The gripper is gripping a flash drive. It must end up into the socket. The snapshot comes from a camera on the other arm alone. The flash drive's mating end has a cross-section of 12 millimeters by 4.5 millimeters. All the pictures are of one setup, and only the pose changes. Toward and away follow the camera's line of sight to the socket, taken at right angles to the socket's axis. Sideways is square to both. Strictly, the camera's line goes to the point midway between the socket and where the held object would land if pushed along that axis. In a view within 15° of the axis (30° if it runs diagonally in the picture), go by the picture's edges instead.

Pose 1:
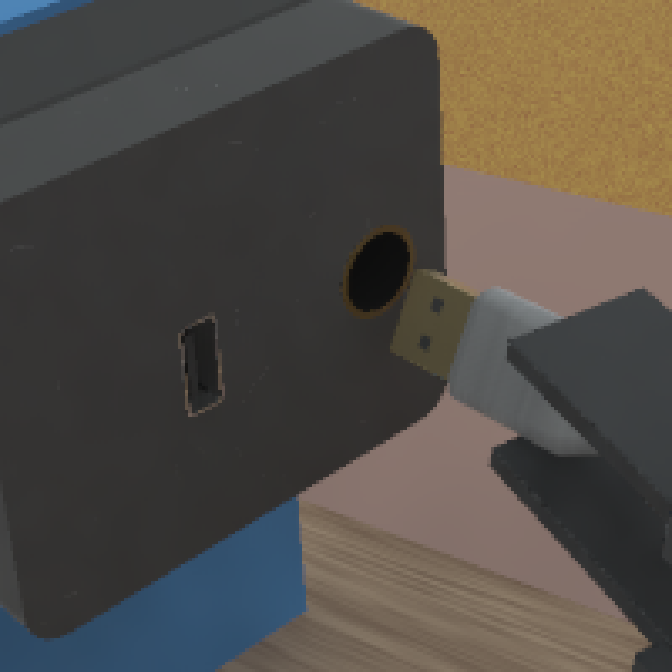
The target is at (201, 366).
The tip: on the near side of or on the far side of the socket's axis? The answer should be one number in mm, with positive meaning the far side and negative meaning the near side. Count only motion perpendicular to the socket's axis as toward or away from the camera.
+26.6

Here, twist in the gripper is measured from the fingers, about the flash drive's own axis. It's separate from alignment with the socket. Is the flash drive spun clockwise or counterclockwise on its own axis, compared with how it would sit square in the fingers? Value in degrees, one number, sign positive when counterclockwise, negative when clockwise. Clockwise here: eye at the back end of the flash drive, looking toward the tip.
-30

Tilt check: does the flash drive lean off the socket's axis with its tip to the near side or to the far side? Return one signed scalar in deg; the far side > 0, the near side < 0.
+1

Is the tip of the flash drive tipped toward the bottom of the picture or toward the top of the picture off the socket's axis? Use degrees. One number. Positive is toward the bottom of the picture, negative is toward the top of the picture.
0

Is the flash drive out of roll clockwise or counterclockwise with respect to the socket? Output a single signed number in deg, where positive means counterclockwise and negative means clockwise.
-29

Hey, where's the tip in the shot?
(411, 310)

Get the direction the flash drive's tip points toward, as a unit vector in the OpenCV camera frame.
[-0.64, -0.28, 0.71]

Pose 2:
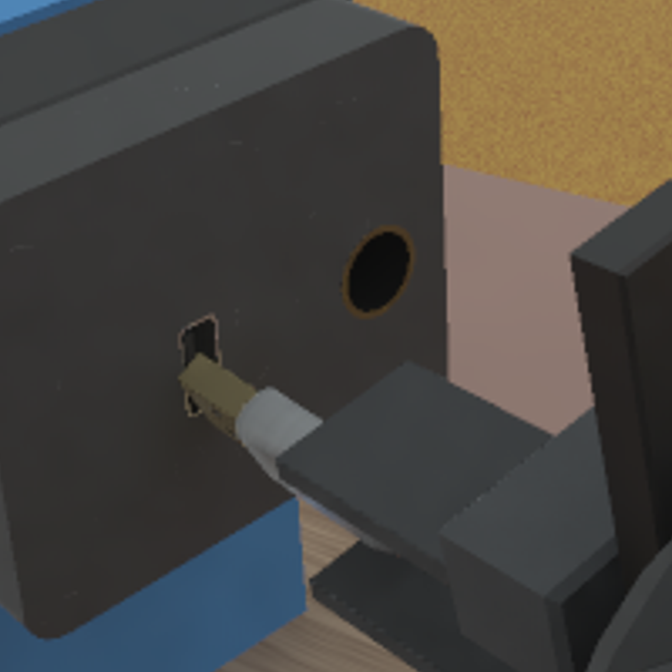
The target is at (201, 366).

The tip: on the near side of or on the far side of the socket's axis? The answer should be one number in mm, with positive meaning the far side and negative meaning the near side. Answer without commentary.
+2.4

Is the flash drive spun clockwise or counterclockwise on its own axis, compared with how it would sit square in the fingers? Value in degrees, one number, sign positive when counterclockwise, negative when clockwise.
+20

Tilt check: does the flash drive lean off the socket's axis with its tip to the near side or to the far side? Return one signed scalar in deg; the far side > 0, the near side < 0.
-4

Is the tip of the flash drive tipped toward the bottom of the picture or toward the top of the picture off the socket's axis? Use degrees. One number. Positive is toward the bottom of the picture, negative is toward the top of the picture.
-1

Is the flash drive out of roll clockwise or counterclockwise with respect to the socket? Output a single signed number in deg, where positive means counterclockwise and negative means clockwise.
+28

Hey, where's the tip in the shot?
(206, 389)

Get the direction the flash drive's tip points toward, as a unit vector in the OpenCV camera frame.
[-0.67, -0.34, 0.66]

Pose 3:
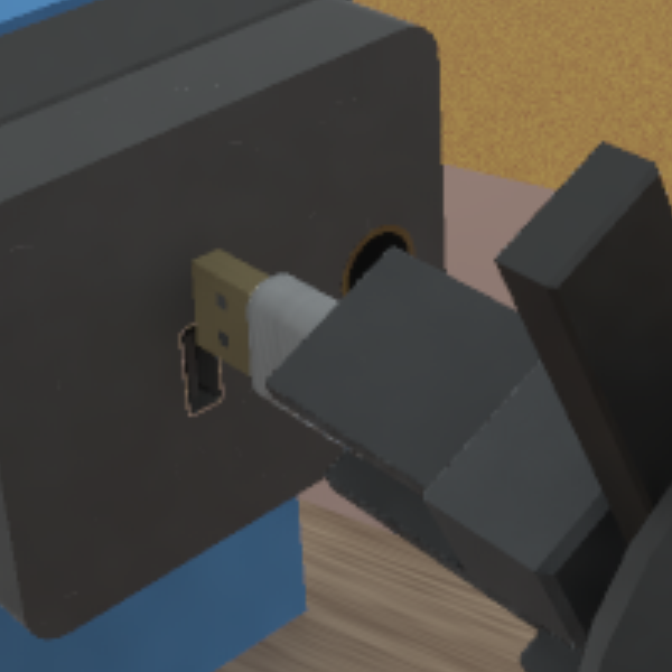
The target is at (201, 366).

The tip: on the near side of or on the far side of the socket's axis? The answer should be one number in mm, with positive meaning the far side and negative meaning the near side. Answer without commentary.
-8.6

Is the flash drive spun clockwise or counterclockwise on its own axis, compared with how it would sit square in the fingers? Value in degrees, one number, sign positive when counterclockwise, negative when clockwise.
-26

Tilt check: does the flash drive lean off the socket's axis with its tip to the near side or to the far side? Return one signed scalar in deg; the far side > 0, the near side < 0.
0

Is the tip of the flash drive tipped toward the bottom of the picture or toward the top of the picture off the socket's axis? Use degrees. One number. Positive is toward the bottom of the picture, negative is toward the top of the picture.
0

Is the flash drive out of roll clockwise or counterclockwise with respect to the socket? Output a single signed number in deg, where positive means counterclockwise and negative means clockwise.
-2

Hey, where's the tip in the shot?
(207, 296)

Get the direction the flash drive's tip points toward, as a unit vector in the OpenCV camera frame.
[-0.65, -0.29, 0.70]

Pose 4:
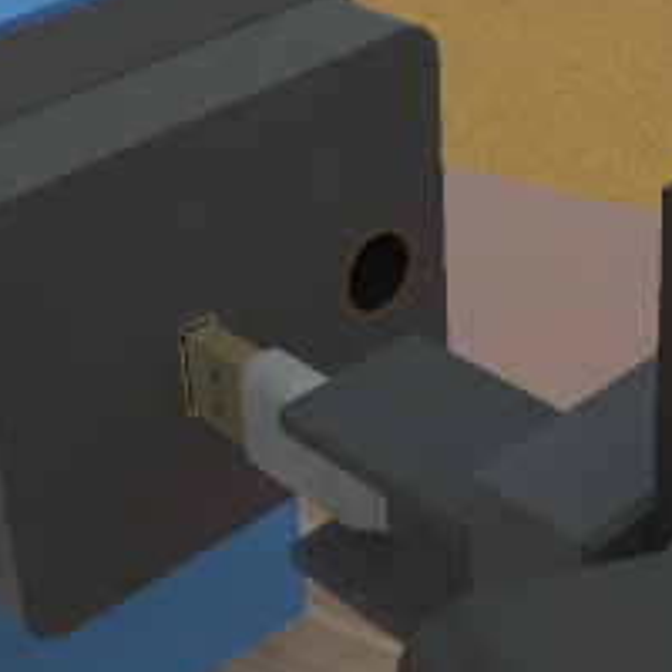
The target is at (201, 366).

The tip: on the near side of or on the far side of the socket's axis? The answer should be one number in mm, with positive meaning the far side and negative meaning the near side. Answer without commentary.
0.0

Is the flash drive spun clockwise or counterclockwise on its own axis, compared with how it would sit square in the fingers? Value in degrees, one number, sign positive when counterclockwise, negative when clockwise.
0

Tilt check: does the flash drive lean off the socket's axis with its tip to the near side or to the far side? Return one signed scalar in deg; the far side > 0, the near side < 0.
0

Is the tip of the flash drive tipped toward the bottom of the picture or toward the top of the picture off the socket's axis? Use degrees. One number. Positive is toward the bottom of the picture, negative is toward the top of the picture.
0

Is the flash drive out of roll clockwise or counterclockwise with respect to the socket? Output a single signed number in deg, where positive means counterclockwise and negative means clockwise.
0

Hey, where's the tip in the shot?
(202, 366)

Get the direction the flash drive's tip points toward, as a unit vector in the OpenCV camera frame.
[-0.65, -0.29, 0.70]

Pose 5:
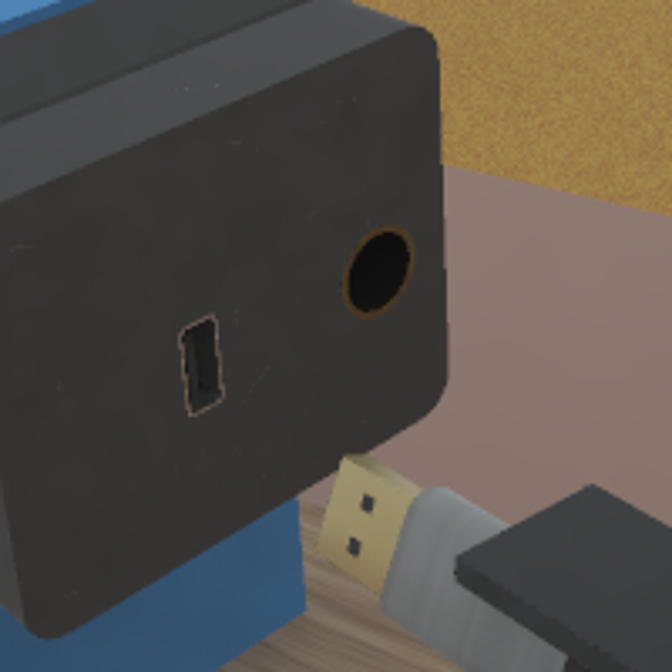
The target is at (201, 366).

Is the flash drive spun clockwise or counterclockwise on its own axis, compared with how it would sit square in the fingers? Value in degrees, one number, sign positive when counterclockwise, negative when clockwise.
-20

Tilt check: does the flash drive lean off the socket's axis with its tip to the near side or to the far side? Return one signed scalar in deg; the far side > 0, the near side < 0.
0

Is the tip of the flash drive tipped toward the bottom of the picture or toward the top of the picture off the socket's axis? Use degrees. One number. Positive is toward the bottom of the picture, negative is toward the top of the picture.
0

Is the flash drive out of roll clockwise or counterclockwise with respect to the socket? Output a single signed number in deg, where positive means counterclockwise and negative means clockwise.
-27

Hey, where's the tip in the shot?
(340, 502)

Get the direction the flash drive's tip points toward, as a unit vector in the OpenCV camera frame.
[-0.65, -0.29, 0.70]
